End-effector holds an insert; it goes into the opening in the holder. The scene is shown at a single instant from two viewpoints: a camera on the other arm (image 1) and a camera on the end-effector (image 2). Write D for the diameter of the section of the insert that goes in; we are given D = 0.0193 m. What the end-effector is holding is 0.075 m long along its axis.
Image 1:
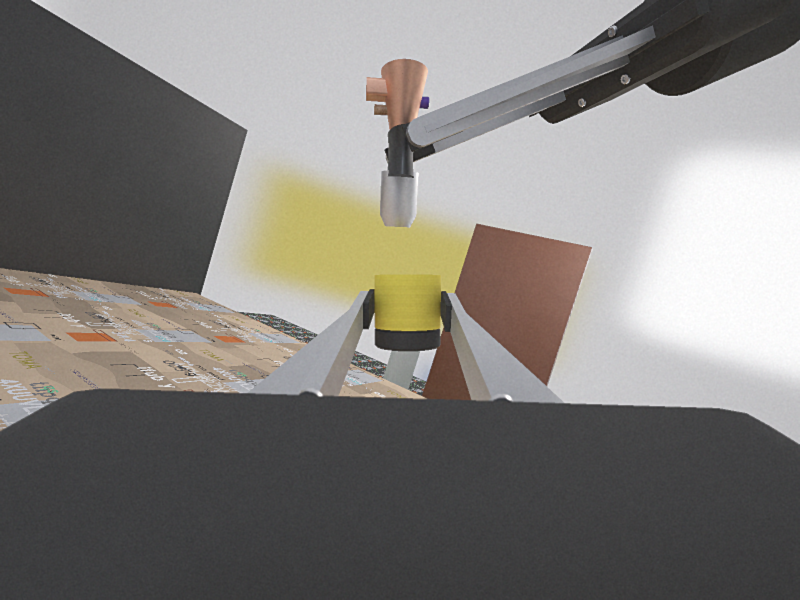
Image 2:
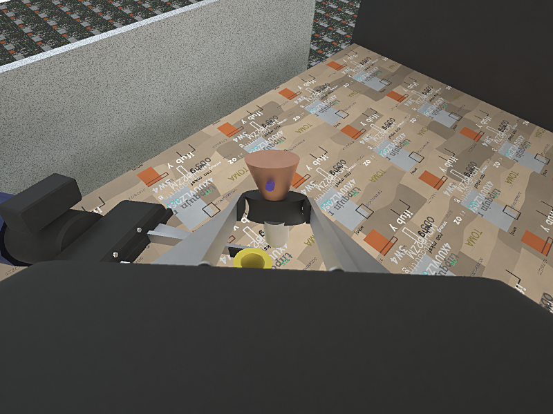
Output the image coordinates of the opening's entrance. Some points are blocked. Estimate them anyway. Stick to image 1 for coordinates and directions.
(407, 275)
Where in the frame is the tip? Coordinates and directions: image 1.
(397, 226)
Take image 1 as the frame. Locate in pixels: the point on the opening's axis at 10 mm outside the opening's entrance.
(407, 255)
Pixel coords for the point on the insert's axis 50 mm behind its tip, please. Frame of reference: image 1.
(401, 126)
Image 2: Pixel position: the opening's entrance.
(252, 262)
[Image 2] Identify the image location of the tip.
(277, 241)
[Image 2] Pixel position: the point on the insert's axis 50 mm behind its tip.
(273, 191)
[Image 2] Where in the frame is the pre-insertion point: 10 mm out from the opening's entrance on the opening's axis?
(253, 254)
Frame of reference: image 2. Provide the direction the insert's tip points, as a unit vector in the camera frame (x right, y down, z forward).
[0.05, 0.77, 0.64]
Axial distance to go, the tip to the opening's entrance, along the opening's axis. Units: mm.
26 mm
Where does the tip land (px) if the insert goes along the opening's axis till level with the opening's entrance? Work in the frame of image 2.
(273, 262)
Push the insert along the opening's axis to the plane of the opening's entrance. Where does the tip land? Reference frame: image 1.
(397, 276)
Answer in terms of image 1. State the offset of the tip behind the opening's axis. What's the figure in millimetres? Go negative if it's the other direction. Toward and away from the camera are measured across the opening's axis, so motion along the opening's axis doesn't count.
17
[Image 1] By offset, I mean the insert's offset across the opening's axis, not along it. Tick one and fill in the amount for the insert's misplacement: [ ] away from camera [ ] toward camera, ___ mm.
Away from camera, 17 mm
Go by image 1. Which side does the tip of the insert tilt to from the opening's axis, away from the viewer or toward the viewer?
away
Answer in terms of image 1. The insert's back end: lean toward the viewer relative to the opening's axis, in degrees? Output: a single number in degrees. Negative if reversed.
9
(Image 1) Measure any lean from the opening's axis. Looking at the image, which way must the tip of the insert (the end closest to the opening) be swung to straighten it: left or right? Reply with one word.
right
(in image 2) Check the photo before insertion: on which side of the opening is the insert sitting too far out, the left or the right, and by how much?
The right, 17 mm
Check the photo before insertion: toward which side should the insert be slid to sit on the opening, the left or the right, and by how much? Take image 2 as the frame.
The left, 17 mm
